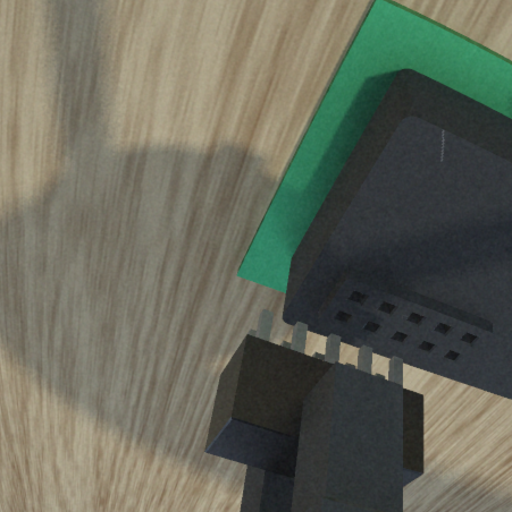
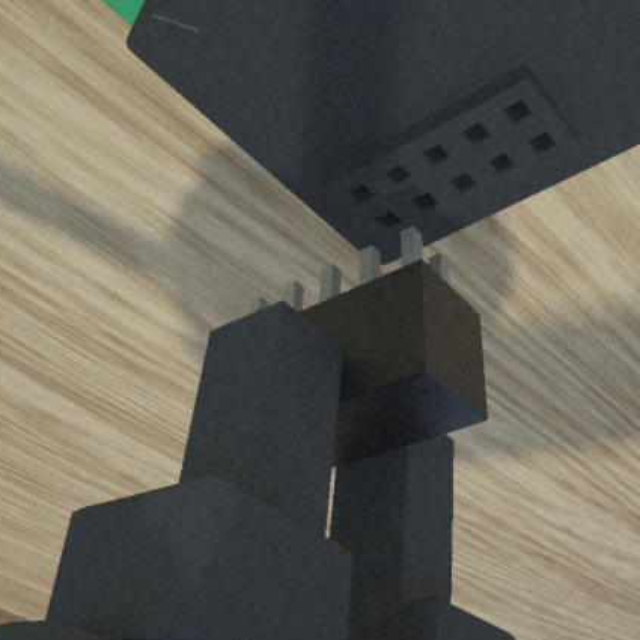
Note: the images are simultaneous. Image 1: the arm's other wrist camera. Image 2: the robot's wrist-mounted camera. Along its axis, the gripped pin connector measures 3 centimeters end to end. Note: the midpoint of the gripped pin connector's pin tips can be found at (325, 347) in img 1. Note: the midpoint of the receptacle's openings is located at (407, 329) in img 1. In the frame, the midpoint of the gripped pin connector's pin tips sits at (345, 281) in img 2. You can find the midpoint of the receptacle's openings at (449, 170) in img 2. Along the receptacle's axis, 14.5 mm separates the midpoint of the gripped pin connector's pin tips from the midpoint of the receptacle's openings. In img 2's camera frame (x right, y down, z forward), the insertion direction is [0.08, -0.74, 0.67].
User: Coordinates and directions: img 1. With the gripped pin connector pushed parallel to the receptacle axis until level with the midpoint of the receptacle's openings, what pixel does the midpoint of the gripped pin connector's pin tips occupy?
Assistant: (329, 300)

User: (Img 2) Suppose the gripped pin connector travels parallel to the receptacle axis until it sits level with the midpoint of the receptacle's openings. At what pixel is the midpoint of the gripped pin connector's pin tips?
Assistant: (350, 219)

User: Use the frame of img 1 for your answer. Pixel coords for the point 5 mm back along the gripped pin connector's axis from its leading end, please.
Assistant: (323, 365)

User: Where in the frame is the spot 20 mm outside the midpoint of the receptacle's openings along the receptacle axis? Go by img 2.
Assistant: (452, 259)

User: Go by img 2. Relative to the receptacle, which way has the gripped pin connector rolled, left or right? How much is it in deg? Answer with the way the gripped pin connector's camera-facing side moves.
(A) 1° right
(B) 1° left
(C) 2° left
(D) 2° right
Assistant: D

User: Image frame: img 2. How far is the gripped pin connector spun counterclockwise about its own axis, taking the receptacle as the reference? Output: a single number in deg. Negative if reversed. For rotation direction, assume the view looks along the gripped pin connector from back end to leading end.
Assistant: -2

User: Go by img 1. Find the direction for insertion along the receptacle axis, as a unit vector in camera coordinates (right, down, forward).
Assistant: [0.09, -0.74, 0.67]

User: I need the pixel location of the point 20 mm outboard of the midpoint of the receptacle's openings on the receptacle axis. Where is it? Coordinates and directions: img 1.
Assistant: (408, 394)

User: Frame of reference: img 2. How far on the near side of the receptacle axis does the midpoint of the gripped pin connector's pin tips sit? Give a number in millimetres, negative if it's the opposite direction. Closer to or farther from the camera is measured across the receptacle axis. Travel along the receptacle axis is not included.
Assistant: -12.9

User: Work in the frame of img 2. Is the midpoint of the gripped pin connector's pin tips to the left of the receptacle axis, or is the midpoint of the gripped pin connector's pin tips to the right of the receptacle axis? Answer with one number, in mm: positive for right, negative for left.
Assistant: -17.1

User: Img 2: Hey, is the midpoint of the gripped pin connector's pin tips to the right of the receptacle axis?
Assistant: No

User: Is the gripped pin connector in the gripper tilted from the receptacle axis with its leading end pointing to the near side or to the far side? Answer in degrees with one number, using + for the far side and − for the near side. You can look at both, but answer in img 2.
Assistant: -2

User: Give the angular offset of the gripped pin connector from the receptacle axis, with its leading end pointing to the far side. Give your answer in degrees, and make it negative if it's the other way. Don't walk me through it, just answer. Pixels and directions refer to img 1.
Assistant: -3

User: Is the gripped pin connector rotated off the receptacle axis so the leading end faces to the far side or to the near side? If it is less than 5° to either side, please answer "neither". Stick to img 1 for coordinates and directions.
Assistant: neither

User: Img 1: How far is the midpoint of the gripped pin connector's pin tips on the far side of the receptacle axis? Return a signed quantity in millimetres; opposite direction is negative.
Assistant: -9.6

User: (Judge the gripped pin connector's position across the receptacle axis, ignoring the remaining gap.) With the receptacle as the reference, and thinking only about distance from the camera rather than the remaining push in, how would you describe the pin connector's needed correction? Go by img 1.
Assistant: Further from the camera
